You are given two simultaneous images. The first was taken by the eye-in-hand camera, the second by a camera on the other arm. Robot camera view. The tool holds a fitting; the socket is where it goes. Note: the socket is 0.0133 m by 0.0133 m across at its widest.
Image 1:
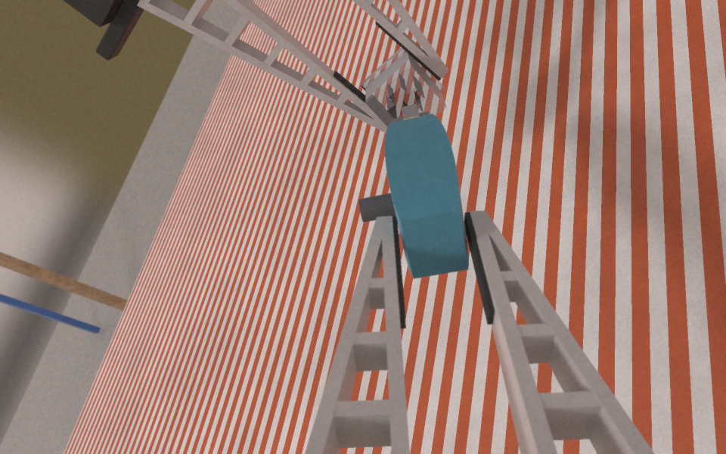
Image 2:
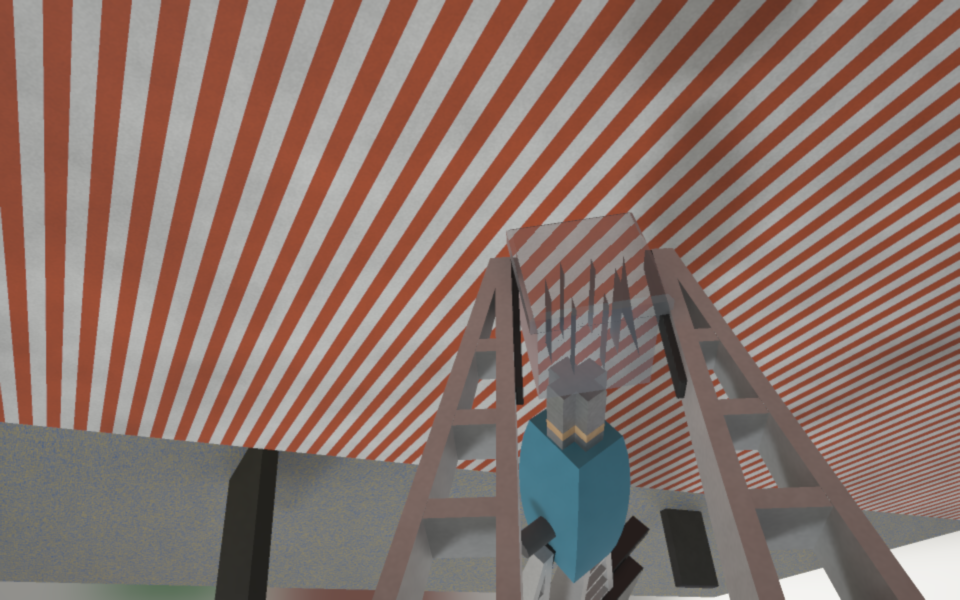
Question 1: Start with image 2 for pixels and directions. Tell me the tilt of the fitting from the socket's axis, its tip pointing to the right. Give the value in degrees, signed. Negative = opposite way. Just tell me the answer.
0
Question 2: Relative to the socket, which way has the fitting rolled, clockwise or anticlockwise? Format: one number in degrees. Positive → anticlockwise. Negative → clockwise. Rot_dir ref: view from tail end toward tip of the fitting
-29
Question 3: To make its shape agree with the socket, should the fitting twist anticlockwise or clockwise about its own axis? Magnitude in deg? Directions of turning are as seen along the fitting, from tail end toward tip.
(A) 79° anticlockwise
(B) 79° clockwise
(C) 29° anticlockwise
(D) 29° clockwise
C
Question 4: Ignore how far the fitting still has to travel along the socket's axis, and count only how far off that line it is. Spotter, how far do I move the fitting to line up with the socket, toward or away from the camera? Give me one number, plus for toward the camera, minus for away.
+2.0 mm
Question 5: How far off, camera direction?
2.0 mm too far from the camera.
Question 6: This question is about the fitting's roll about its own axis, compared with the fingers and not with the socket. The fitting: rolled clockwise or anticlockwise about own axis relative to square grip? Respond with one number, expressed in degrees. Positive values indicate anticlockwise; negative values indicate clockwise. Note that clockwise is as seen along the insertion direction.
8
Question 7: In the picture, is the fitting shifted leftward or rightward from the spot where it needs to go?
It's shifted leftward.
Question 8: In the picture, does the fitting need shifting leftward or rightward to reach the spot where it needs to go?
It needs shifting rightward.
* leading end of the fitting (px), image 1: [411, 121]
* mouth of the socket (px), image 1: [406, 105]
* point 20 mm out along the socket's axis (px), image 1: [410, 126]
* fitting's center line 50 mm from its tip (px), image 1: [424, 189]
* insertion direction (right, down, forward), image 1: [0.01, -0.55, 0.84]
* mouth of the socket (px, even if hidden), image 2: [581, 349]
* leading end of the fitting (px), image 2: [577, 378]
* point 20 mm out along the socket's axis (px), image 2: [578, 409]
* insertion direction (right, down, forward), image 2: [-0.08, -0.71, -0.70]
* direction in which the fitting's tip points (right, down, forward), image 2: [-0.08, -0.71, -0.70]
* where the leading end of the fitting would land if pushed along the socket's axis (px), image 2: [578, 341]
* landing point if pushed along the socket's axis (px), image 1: [409, 109]
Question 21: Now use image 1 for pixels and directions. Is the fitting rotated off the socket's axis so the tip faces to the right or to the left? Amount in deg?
0°
